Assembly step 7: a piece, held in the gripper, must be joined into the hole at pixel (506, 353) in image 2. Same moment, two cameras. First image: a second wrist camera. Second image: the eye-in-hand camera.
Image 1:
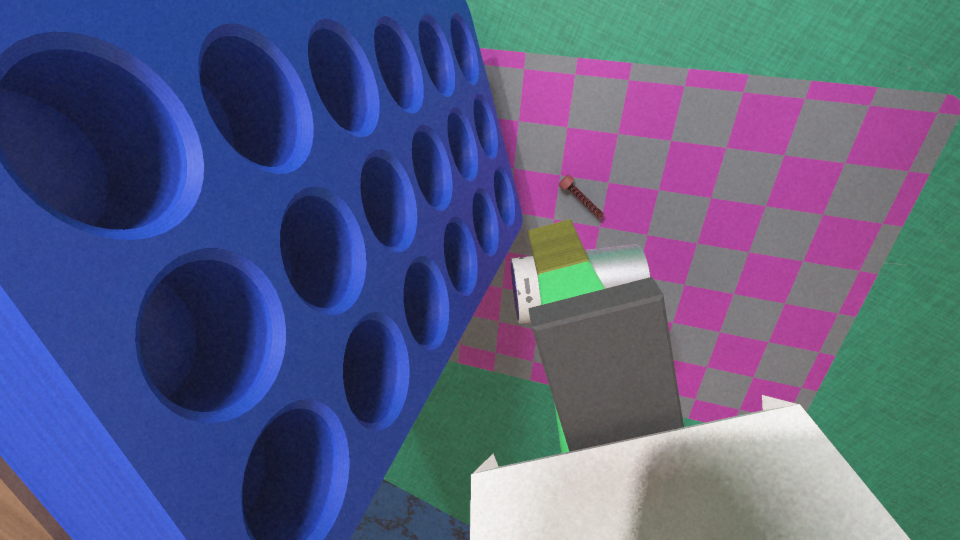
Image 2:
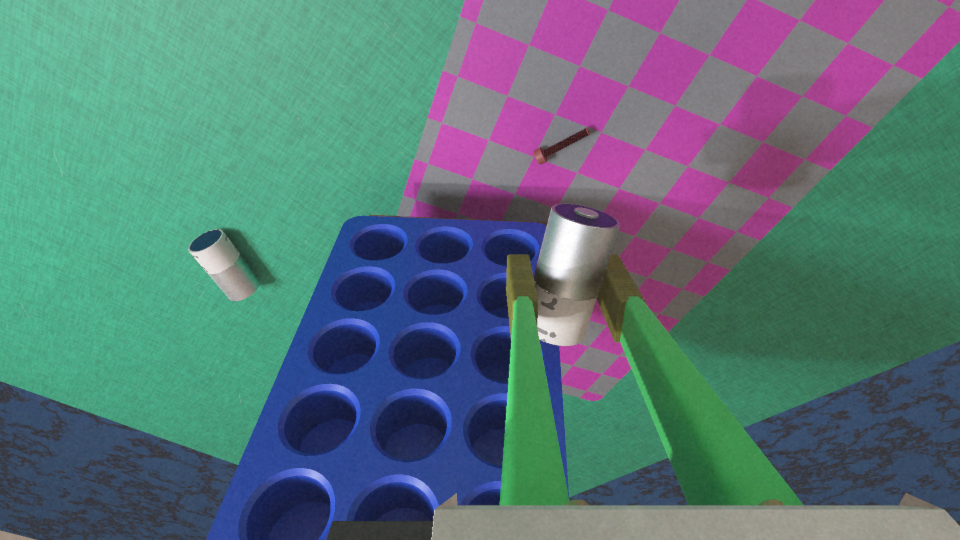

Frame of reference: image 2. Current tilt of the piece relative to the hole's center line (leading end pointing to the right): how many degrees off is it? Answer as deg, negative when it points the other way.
-7.9
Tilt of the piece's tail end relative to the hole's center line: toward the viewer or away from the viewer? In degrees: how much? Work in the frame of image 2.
Away, 19.8°
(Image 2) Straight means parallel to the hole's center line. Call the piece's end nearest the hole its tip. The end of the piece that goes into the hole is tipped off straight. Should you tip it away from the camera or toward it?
away
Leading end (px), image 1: (514, 291)
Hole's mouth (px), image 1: (461, 256)
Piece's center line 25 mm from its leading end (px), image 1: (577, 283)
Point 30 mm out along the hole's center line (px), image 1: (535, 245)
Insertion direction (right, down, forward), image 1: [-0.92, 0.12, 0.37]
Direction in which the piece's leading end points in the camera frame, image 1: [-0.99, 0.12, 0.01]
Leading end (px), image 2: (552, 328)
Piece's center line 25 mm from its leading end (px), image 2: (568, 274)
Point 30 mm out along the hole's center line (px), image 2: (509, 306)
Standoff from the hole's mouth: 16.9 mm
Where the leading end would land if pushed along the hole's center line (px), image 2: (549, 353)
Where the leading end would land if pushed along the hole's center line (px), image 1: (475, 295)
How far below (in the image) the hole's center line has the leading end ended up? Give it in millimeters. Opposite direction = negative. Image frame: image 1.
16.3
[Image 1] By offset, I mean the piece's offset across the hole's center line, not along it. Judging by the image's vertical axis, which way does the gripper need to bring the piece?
Up
